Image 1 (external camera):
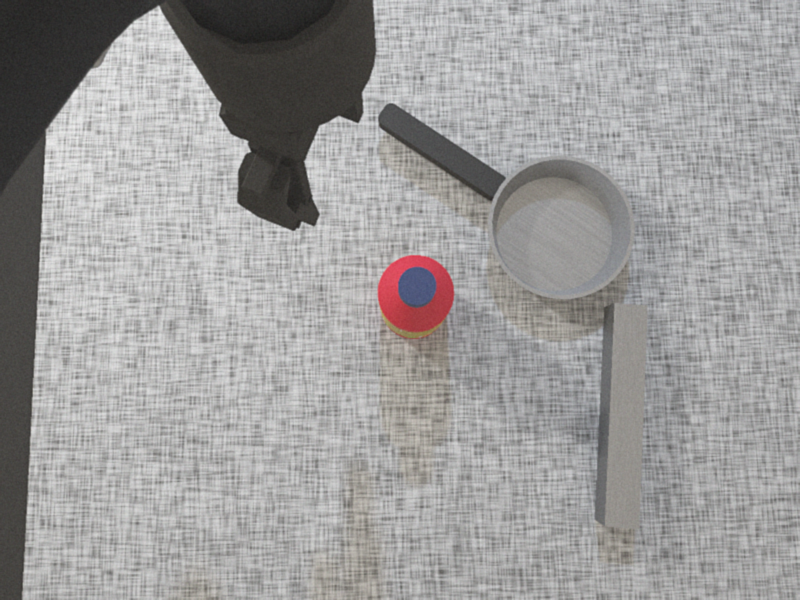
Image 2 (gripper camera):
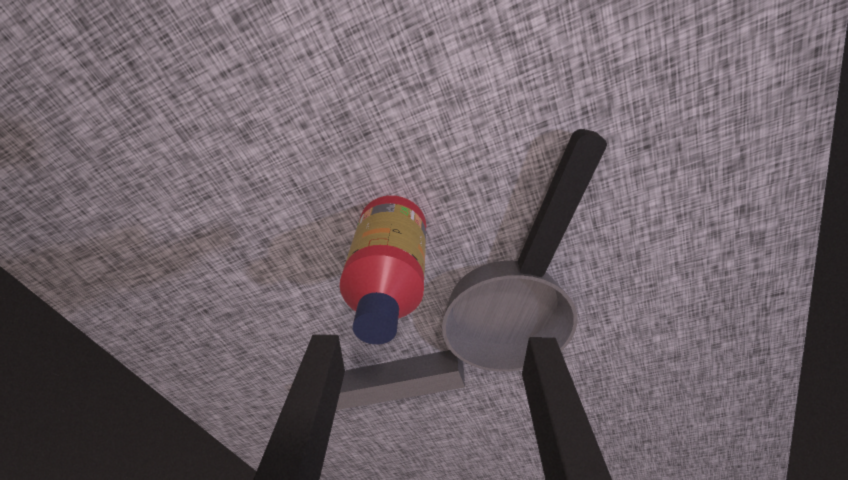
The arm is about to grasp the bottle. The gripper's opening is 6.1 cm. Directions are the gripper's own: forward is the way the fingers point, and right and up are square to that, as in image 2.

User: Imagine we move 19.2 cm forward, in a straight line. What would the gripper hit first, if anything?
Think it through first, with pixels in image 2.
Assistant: Path of the gripper's tip: (433, 355) to (434, 150)
Height above the table: 21.3 cm to 2.1 cm
Nothing is in the way.
Answer: Nothing
